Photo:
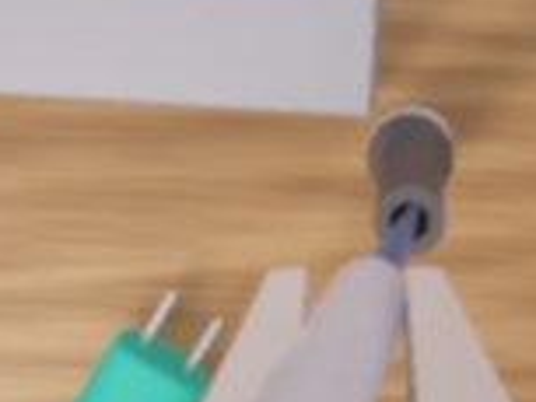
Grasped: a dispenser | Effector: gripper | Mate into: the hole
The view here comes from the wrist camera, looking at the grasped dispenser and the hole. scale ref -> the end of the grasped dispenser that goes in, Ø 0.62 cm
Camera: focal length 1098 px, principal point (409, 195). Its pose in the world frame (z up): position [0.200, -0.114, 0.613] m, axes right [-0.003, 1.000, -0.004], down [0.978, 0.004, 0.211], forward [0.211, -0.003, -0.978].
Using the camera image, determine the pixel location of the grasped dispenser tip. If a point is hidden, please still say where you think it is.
(415, 206)
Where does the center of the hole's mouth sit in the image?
(409, 221)
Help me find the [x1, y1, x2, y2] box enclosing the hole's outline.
[388, 201, 429, 241]
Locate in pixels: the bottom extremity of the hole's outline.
(409, 241)
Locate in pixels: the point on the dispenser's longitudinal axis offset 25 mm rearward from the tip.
(398, 240)
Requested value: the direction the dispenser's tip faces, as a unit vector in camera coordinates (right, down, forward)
[0.10, -0.18, 0.98]
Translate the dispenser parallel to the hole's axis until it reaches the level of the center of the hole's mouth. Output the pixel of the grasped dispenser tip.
(415, 196)
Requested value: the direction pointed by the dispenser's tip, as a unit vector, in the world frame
[0.03, 0.10, -0.99]
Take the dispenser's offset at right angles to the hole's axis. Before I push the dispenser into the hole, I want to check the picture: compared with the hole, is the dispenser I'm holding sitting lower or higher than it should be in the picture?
higher
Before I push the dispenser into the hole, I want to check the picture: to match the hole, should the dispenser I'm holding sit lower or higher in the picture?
lower
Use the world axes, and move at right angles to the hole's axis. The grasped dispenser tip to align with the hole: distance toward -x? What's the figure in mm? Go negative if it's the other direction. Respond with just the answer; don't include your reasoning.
-4.5
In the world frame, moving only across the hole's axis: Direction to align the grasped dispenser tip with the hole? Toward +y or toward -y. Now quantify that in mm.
1.0 mm -y
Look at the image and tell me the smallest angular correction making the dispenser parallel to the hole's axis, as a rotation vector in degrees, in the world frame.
[-6, 2, 0]
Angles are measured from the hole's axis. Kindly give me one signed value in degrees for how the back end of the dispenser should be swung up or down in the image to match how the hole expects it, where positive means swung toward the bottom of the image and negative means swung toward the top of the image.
+1.5°
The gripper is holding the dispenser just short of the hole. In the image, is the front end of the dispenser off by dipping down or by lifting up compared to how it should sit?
down
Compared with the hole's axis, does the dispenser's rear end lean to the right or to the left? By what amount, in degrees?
5.6 degrees left
